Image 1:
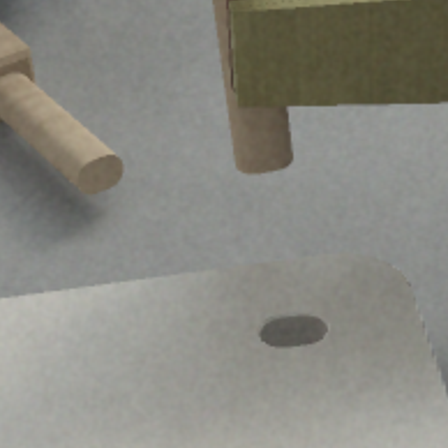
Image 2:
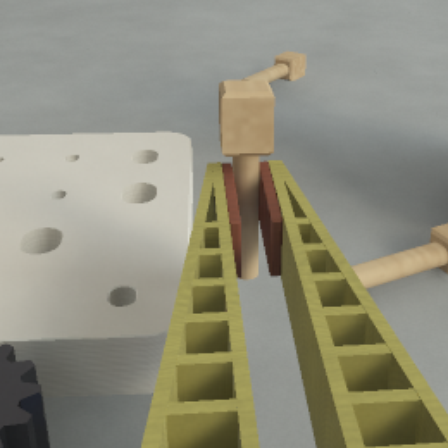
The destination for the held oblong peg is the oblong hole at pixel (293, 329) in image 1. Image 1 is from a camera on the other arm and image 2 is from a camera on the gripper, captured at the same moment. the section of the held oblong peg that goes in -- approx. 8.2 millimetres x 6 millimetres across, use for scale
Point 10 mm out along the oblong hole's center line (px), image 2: [119, 261]
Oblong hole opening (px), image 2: [122, 295]
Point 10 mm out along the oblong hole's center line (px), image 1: [288, 265]
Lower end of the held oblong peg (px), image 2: [245, 271]
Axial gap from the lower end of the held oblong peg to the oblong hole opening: 7 mm
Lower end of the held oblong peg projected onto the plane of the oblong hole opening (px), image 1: [267, 201]
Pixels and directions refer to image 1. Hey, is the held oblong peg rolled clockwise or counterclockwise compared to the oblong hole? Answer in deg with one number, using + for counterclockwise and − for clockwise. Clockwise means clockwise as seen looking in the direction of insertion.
2
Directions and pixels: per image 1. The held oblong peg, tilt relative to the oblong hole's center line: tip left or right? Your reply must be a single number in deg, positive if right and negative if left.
2
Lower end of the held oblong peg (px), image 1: [264, 161]
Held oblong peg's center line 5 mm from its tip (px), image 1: [260, 130]
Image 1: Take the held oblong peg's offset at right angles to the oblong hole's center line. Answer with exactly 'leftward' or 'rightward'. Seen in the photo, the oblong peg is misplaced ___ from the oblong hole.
leftward
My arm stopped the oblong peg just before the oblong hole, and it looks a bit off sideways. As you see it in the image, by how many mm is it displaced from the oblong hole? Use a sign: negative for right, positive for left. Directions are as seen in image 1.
+2 mm
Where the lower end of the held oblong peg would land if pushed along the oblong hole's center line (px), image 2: [245, 294]
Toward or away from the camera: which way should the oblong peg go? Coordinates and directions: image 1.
Toward the camera
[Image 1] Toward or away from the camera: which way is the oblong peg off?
Away from the camera
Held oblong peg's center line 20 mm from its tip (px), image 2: [245, 196]
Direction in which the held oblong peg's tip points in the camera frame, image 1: [0.09, 0.75, 0.65]
